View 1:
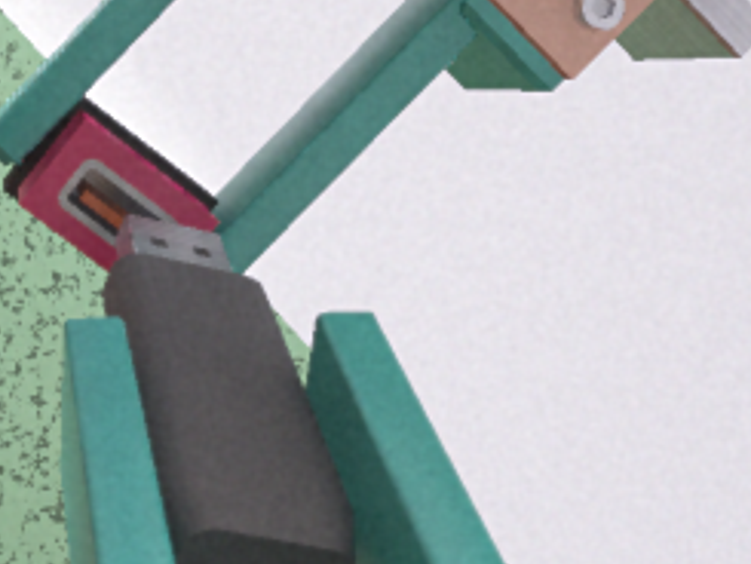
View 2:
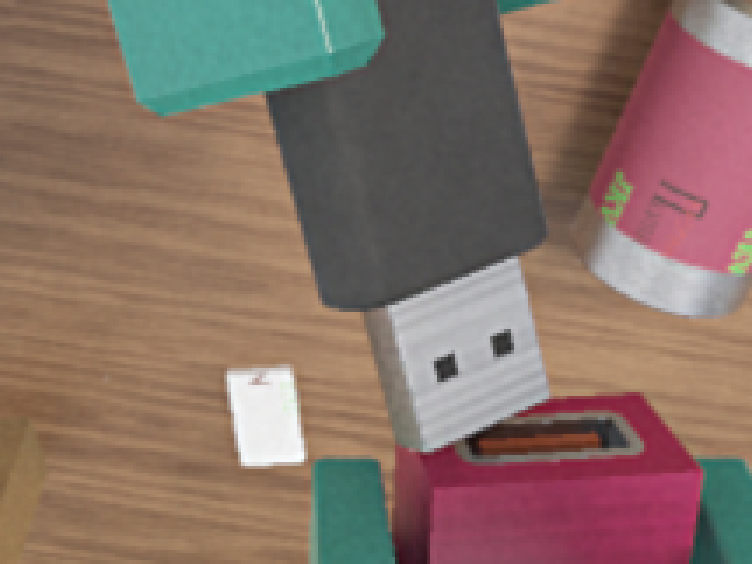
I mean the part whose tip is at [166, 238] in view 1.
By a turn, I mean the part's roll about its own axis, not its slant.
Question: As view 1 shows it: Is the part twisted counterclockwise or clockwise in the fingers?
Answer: clockwise
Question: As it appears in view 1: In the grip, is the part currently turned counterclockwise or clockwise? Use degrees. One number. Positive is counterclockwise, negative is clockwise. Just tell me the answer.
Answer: -16
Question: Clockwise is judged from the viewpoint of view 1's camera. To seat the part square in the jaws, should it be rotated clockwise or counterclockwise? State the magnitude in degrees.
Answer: counterclockwise, 16°
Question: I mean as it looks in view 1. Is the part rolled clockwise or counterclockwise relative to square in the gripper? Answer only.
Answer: clockwise
